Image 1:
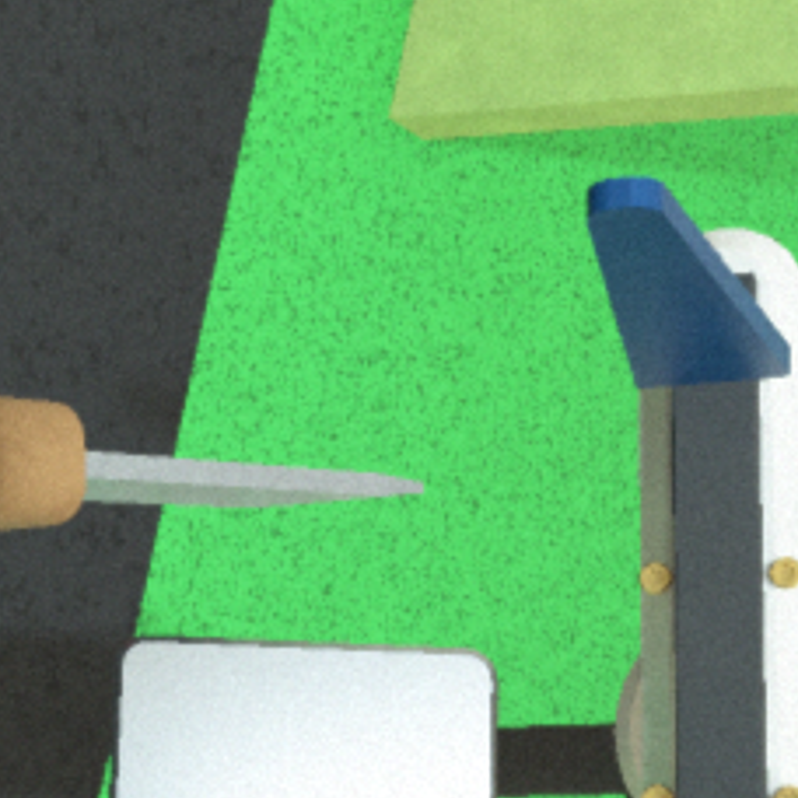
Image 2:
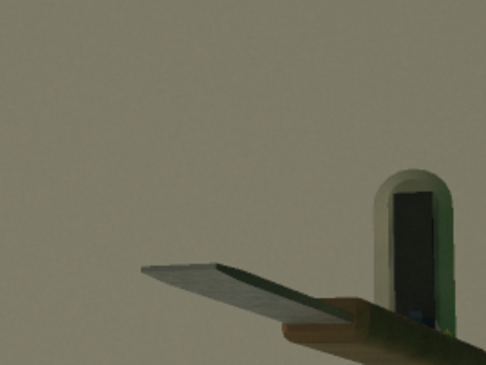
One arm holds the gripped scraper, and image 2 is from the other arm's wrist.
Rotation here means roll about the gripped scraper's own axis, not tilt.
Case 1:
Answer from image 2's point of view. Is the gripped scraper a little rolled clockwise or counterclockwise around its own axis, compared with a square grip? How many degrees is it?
clockwise, 4 degrees

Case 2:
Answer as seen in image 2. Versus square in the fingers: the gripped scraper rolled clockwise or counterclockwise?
clockwise
